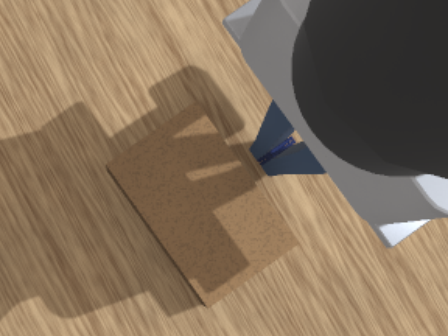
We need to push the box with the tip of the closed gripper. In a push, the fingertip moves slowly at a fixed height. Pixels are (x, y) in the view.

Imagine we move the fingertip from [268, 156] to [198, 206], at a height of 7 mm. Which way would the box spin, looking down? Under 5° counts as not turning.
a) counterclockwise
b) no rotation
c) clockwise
b
